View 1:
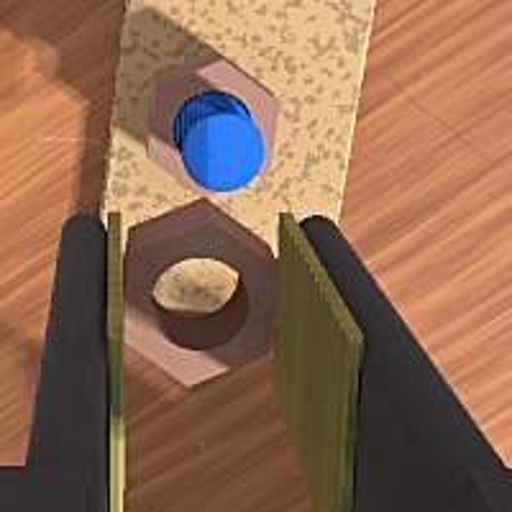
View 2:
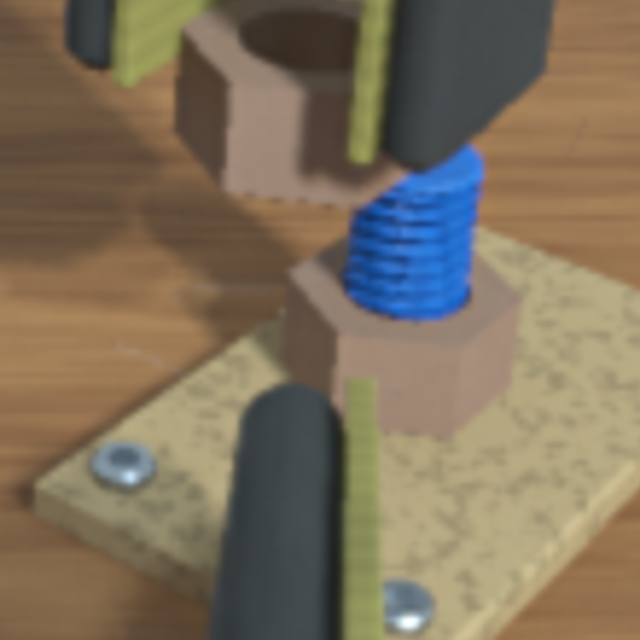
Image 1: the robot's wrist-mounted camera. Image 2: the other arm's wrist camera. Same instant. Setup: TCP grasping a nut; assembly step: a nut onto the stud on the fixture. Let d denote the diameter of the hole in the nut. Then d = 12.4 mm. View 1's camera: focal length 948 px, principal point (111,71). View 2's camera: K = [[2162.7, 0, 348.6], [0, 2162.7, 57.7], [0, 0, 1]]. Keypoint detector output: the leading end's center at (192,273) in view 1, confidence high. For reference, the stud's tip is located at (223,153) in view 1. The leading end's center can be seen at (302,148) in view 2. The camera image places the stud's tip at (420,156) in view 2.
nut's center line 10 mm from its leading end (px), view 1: (199,304)
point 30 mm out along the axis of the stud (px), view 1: (256,224)
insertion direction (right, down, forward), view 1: [0.00, -0.17, 0.99]
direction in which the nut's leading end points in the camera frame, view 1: [0.00, -0.17, 0.98]
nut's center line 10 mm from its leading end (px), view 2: (311,42)
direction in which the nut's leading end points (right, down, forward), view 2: [-0.09, 0.90, 0.43]
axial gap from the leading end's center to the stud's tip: 6 mm
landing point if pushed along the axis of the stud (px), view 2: (296,209)
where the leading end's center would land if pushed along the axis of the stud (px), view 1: (189,257)
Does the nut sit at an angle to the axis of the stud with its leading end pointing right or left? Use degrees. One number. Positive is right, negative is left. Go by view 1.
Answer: 0
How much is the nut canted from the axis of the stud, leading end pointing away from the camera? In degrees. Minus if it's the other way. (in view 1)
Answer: 0
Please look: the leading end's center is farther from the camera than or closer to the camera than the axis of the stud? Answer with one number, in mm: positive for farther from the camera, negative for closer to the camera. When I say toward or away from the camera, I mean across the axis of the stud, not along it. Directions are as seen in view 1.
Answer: 13
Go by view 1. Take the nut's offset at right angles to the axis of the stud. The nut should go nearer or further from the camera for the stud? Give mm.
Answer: Nearer, 13 mm.
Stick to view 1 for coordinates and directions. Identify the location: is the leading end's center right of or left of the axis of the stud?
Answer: left
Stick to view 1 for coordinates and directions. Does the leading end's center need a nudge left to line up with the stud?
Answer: no
